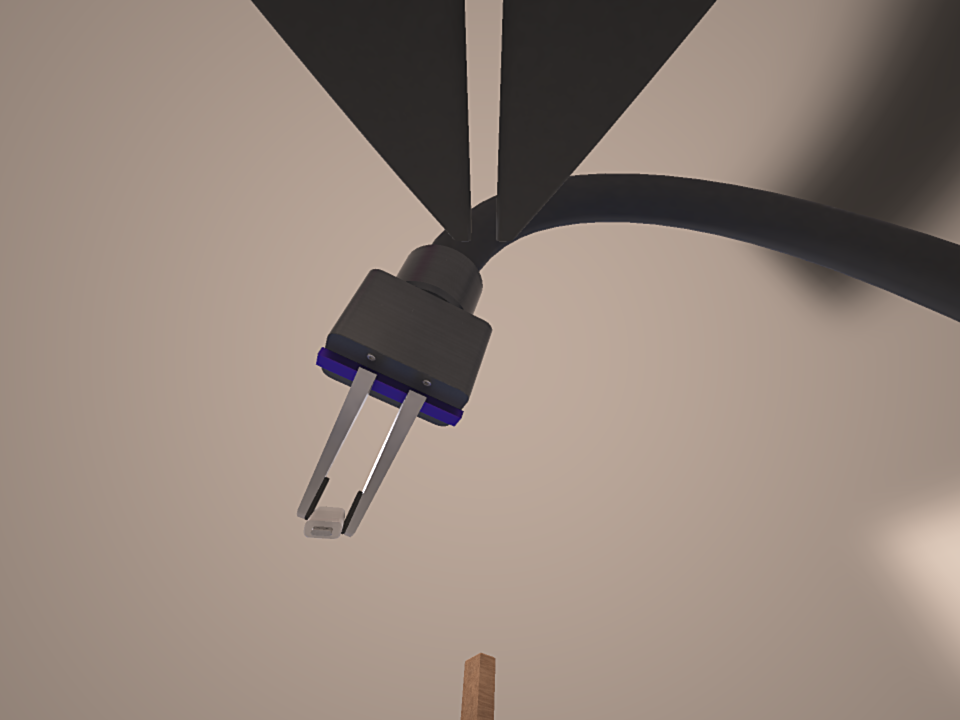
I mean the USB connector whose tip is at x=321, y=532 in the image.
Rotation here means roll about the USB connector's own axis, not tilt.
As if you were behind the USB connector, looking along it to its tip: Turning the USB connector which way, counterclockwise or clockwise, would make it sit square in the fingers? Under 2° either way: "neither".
Counterclockwise

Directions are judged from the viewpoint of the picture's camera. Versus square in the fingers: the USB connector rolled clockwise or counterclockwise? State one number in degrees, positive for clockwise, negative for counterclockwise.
-17
